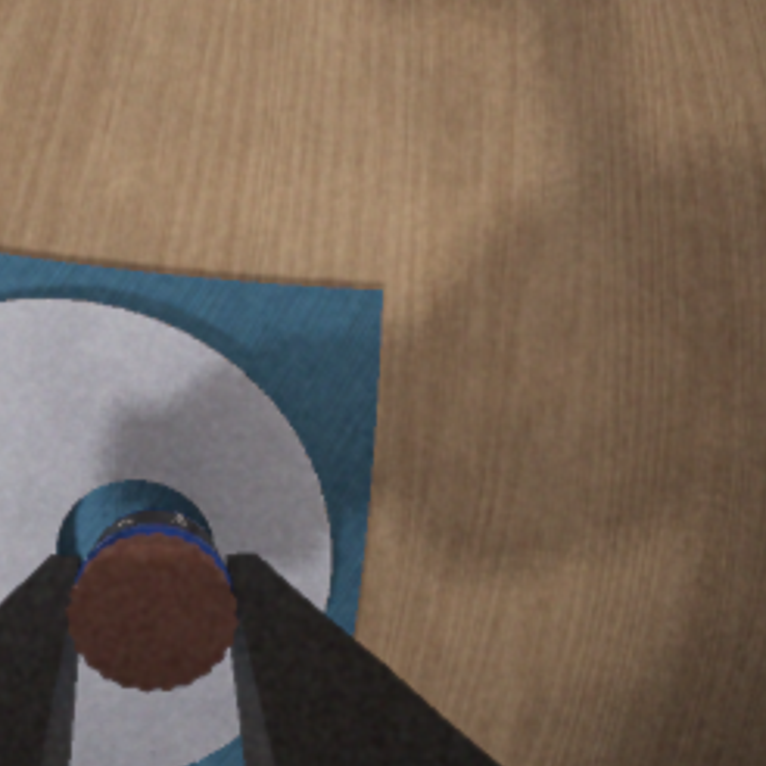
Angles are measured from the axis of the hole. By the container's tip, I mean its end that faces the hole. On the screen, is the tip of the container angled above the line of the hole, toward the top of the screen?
No

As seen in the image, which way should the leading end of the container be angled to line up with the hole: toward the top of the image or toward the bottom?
top

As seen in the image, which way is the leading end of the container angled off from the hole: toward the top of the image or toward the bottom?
bottom

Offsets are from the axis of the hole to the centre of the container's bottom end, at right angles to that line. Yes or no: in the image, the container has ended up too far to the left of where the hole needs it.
No

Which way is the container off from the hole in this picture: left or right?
right

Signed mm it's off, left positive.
-4.4 mm
